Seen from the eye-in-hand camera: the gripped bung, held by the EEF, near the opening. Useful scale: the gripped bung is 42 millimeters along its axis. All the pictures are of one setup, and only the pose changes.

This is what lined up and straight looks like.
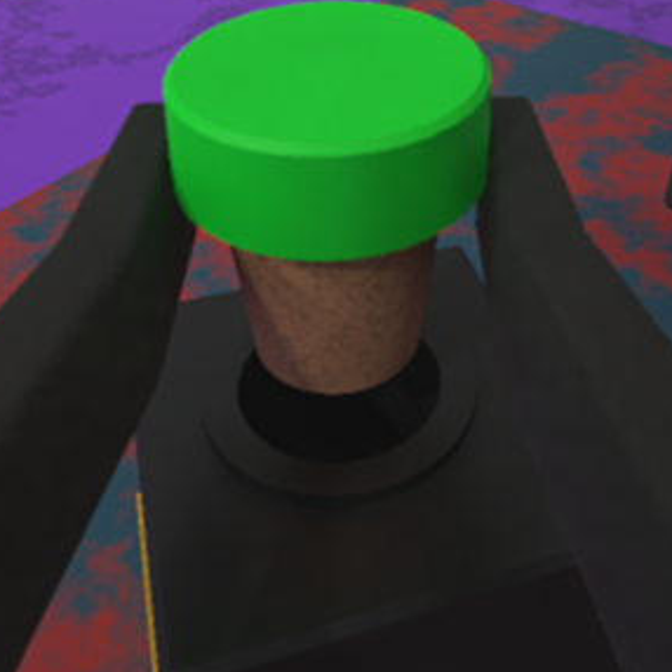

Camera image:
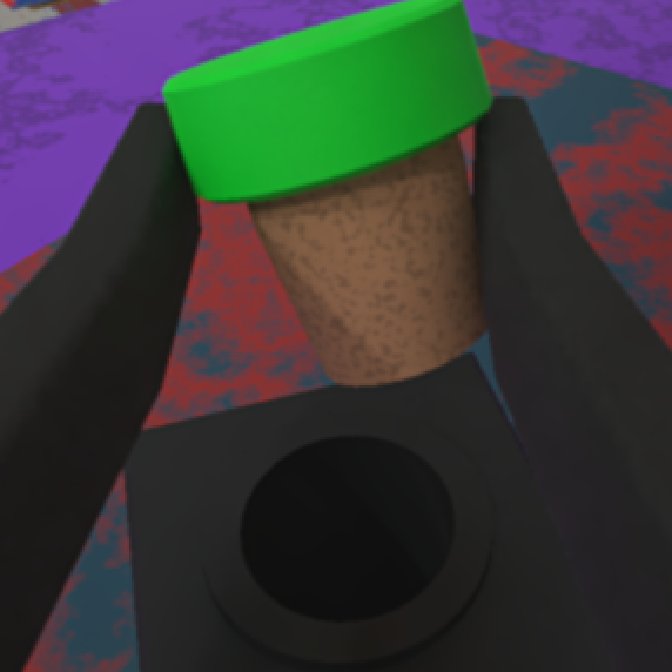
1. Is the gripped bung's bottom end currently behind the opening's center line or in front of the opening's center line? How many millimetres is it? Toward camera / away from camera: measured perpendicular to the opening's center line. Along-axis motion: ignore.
behind, 6 mm

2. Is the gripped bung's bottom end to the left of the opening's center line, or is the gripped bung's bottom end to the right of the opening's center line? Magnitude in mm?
right, 8 mm

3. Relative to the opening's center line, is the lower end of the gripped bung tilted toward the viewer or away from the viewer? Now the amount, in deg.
toward, 21°

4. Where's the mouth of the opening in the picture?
(348, 519)

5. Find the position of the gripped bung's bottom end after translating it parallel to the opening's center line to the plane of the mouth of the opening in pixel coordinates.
(406, 479)

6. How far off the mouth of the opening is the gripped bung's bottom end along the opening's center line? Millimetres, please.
25 mm

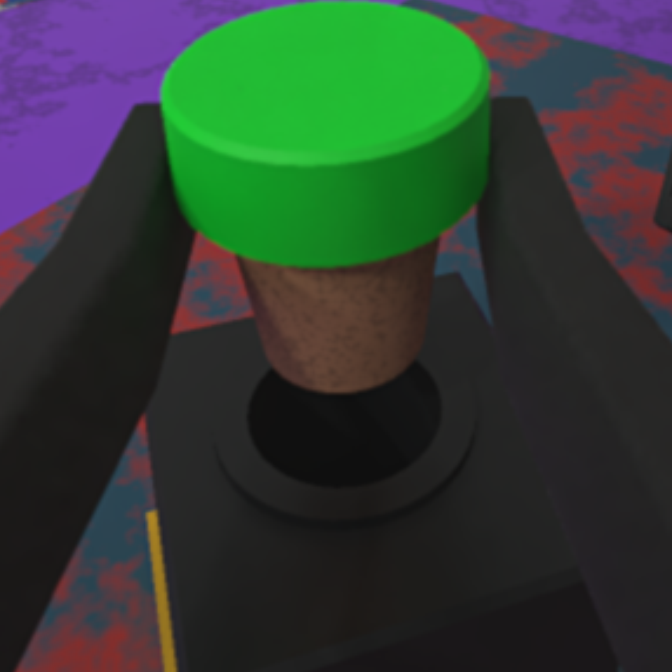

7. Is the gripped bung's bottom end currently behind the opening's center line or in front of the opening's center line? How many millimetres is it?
in front, 3 mm

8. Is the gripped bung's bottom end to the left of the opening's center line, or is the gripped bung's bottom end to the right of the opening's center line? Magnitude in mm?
0 mm

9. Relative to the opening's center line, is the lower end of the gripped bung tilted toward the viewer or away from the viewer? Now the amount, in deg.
away, 1°

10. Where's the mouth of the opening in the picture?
(345, 406)

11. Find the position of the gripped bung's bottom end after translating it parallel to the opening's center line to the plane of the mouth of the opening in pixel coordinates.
(347, 422)

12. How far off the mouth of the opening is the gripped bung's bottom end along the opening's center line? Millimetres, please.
17 mm

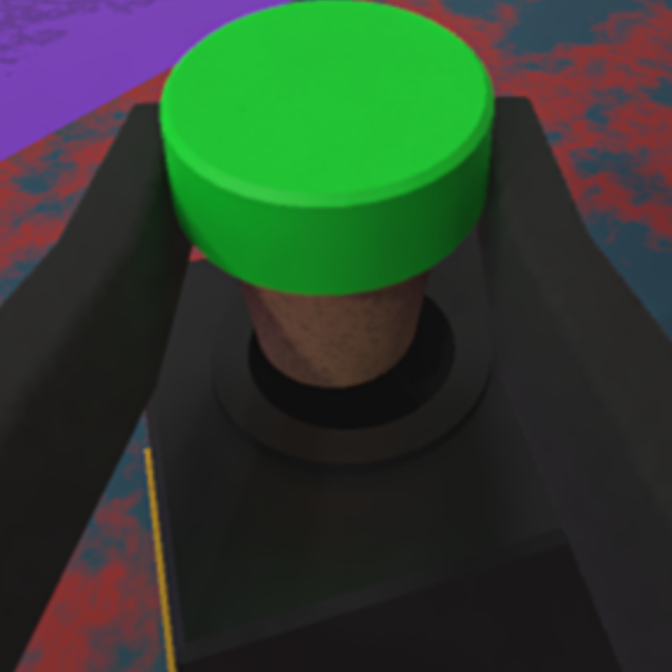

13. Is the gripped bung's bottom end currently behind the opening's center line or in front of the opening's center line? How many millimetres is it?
behind, 4 mm

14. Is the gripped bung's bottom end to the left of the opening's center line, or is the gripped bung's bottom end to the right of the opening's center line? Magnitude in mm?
left, 2 mm

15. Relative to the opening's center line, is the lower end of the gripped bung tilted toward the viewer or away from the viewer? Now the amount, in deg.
away, 6°

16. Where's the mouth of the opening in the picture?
(352, 344)

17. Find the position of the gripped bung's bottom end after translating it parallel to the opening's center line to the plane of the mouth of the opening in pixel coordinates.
(337, 326)

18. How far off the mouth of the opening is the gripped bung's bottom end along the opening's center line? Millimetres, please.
1 mm

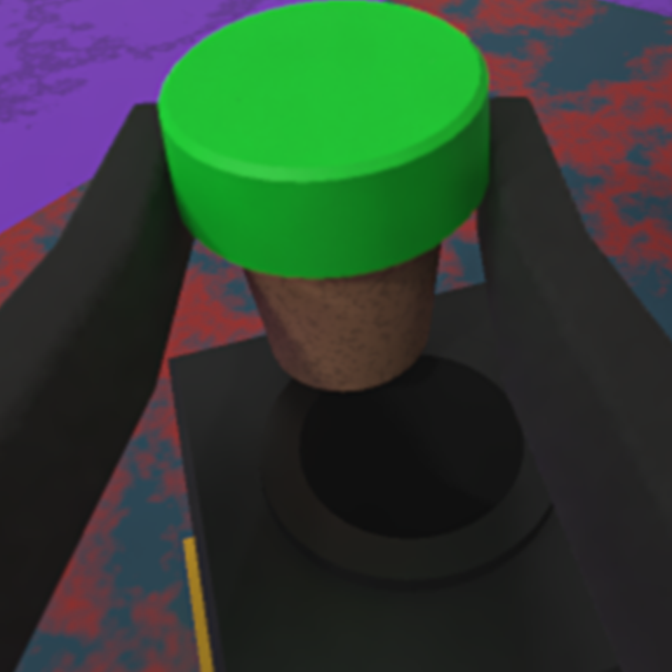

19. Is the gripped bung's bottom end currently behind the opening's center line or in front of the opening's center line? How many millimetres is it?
behind, 16 mm

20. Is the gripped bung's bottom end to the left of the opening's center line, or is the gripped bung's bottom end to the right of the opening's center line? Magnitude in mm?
left, 8 mm

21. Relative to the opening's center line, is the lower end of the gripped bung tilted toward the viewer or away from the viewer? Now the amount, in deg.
away, 2°

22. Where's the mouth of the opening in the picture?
(411, 437)

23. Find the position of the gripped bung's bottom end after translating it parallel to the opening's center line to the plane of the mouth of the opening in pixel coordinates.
(351, 350)

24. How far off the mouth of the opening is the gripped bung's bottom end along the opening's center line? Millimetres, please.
5 mm

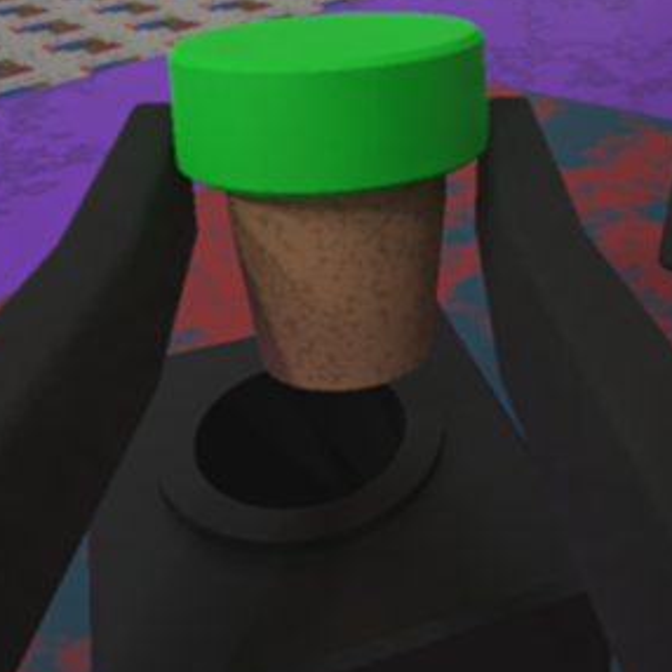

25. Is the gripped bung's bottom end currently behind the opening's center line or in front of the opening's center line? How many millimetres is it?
in front, 2 mm

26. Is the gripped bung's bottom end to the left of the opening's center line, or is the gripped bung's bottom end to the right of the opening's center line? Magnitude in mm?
right, 7 mm

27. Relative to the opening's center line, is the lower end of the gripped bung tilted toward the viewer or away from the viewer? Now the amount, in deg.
toward, 10°

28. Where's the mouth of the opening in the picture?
(300, 428)

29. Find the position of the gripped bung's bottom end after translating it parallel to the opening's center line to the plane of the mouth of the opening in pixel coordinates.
(353, 429)

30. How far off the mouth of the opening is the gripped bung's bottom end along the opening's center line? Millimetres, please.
13 mm

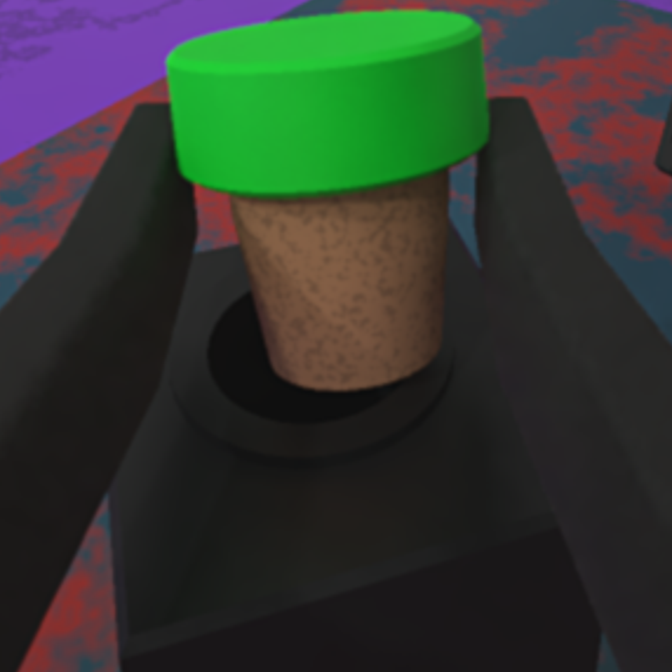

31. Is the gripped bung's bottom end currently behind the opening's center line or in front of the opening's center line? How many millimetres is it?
in front, 6 mm

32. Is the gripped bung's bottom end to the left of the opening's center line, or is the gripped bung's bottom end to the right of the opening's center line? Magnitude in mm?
right, 6 mm

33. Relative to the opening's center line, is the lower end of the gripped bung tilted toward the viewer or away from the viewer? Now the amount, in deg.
toward, 19°

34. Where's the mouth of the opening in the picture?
(313, 340)

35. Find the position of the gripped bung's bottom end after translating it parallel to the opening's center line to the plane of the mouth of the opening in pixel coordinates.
(357, 367)

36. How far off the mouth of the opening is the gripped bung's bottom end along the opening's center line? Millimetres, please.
4 mm
